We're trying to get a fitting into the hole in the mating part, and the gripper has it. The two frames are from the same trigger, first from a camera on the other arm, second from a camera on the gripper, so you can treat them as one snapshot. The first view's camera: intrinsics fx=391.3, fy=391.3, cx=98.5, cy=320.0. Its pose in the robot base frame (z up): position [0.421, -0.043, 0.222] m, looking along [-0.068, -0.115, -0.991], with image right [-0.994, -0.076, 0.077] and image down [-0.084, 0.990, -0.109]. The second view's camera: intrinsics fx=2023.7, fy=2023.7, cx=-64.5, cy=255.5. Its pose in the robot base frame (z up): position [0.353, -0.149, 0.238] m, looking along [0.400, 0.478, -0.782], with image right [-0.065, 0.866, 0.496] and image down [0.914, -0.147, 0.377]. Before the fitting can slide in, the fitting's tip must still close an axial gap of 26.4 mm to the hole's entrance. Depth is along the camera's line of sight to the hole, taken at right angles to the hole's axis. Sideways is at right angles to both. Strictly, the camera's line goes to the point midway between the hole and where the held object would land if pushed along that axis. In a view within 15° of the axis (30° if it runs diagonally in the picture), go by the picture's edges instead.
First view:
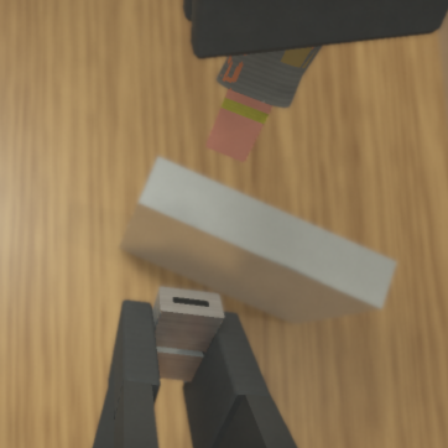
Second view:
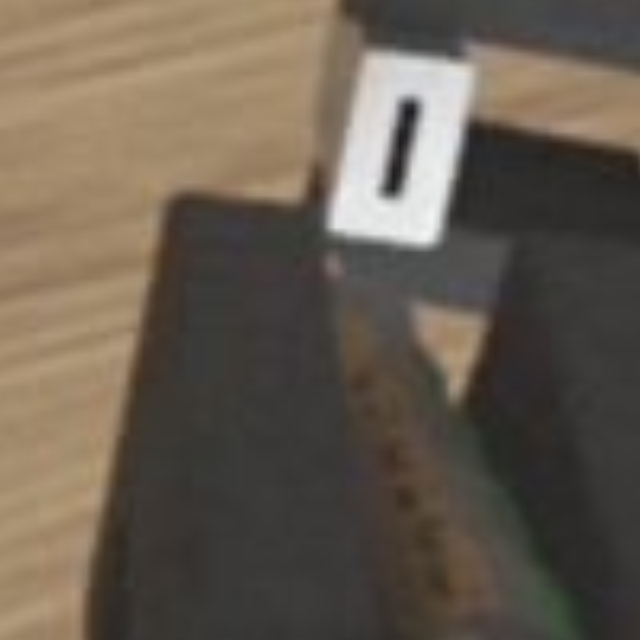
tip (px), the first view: [225, 153]
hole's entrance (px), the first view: [190, 301]
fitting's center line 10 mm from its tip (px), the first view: [254, 88]
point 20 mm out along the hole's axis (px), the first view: [225, 214]
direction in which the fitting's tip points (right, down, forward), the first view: [-0.18, 0.61, 0.77]
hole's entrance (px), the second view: [400, 149]
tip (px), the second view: [295, 308]
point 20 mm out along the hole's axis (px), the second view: [435, 269]
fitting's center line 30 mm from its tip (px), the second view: [394, 570]
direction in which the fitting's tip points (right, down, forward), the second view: [0.03, -0.33, 0.94]
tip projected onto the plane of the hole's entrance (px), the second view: [274, 144]
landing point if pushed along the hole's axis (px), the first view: [183, 274]
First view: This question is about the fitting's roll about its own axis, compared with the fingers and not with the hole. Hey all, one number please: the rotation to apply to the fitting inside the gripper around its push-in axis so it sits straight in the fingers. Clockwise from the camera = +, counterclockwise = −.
-22°
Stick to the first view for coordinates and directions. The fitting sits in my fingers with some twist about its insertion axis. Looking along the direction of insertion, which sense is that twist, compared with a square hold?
Clockwise
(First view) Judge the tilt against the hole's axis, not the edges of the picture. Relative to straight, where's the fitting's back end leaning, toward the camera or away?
It's leaning toward the camera.
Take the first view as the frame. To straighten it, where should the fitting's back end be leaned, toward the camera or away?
It should be leaned away from the camera.
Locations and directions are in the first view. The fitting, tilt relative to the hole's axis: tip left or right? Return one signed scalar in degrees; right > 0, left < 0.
-5
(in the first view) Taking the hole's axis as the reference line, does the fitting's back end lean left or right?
right
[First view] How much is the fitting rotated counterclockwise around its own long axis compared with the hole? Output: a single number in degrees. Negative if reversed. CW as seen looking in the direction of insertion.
-22
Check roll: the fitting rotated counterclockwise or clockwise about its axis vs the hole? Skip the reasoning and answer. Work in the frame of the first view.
clockwise
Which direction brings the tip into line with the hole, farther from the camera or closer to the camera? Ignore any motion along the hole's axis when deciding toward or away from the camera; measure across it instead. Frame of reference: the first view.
closer
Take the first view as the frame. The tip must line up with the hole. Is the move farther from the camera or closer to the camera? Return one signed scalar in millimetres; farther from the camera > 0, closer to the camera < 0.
-8
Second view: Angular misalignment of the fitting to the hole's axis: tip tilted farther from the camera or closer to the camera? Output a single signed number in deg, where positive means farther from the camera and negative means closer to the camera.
3
